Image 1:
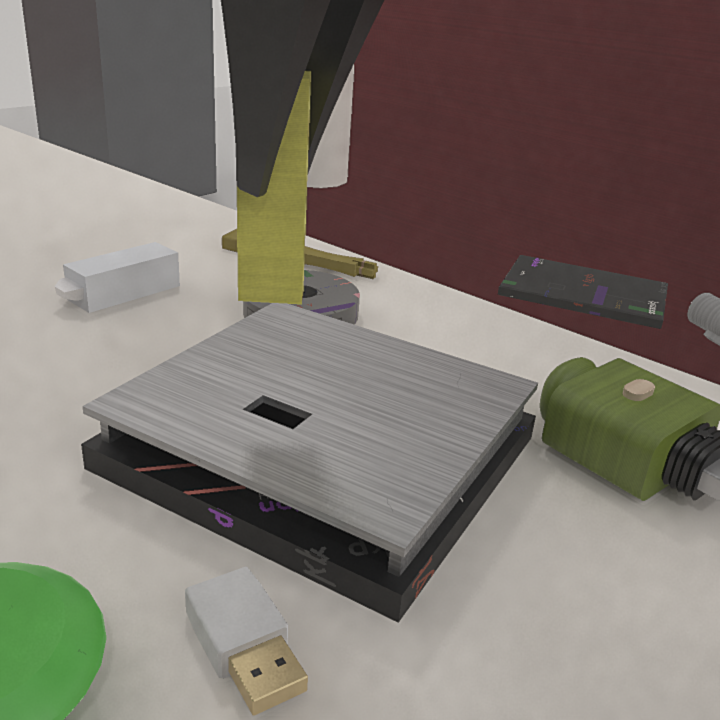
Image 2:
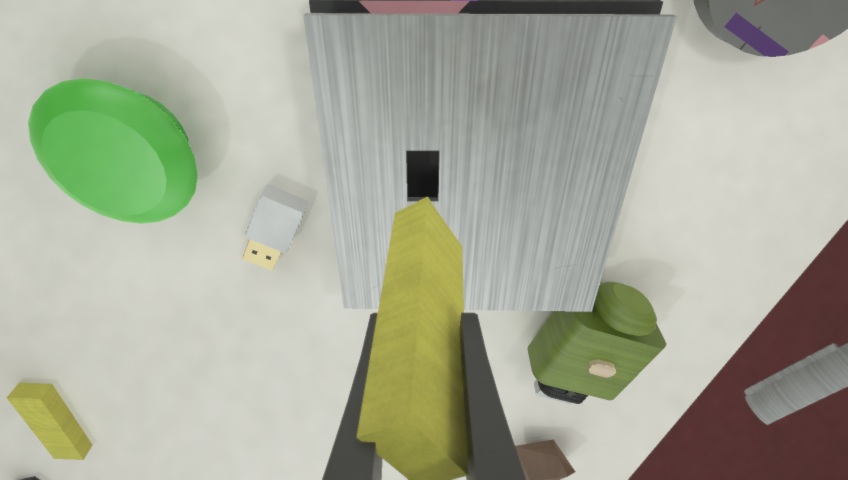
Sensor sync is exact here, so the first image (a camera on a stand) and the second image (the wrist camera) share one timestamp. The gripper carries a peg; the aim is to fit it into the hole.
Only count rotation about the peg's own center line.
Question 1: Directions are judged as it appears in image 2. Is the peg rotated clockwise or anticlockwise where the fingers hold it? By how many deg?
anticlockwise, 31 degrees
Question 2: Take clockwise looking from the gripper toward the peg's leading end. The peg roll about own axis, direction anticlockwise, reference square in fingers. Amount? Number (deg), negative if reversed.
+31
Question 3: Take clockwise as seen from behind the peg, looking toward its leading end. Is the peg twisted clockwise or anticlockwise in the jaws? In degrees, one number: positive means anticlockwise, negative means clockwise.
+31
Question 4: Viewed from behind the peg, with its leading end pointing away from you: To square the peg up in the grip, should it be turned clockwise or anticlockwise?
clockwise
